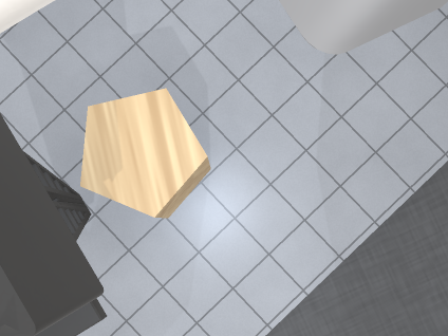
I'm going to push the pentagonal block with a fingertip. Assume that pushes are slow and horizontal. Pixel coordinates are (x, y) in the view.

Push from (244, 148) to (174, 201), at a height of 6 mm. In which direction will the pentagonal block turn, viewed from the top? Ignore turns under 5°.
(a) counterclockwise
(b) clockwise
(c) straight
b
